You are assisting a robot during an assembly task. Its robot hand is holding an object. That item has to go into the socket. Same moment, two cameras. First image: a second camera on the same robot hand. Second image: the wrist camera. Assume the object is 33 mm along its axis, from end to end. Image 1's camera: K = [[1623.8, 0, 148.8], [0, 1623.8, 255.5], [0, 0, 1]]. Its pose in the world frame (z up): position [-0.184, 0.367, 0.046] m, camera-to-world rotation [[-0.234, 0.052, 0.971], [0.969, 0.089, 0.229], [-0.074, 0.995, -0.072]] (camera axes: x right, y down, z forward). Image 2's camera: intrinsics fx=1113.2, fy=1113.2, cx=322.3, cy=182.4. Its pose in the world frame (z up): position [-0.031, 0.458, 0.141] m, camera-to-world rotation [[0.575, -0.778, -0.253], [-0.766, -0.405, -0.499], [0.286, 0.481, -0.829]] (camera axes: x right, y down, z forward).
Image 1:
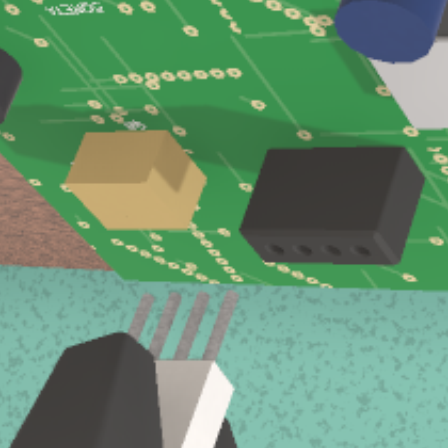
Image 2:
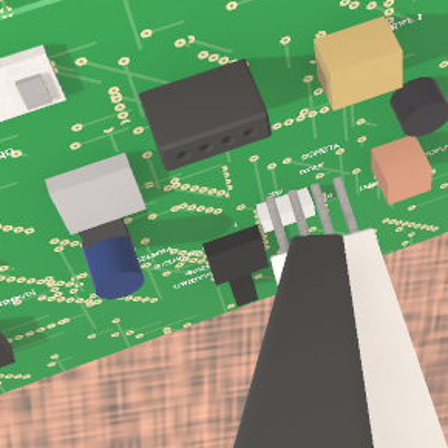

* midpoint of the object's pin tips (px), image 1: (189, 295)
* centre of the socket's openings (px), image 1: (316, 250)
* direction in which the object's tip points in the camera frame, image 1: [0.32, -0.78, 0.54]
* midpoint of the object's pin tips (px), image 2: (303, 188)
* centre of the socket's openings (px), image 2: (217, 144)
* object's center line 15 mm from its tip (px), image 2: (343, 314)
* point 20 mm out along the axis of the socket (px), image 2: (277, 300)
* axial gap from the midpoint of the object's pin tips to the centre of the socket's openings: 6.6 mm
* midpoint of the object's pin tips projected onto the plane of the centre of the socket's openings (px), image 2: (283, 141)
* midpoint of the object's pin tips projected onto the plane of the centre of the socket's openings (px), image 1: (216, 223)
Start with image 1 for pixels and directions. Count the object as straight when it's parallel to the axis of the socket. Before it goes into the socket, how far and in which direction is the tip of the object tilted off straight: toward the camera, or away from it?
8° away from the camera
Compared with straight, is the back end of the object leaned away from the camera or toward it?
Toward the camera
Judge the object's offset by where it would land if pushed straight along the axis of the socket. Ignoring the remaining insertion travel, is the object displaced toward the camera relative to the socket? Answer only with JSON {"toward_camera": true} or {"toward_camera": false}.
{"toward_camera": false}
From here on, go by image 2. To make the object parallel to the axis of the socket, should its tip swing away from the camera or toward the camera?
away
